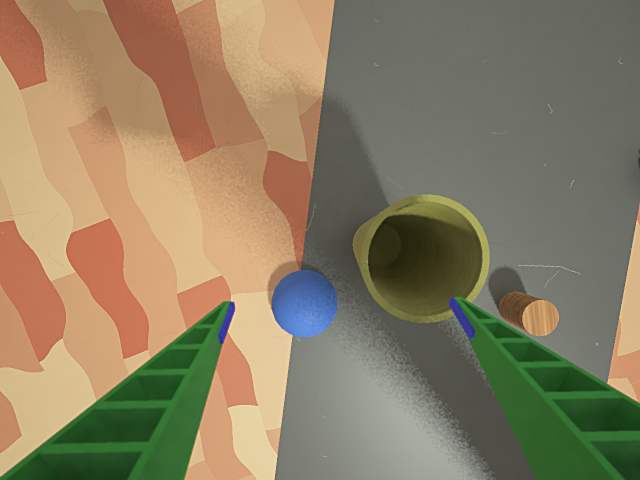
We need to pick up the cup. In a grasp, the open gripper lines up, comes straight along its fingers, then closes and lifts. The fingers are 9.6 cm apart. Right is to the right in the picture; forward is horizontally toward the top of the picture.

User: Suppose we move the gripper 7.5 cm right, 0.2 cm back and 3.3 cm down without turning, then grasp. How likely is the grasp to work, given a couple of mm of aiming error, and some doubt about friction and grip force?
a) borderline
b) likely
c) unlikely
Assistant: c

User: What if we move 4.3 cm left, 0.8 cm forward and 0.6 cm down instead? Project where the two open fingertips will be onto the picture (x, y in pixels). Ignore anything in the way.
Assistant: (145, 285) and (352, 281)

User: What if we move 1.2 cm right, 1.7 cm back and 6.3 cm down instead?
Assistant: (280, 304) and (423, 302)
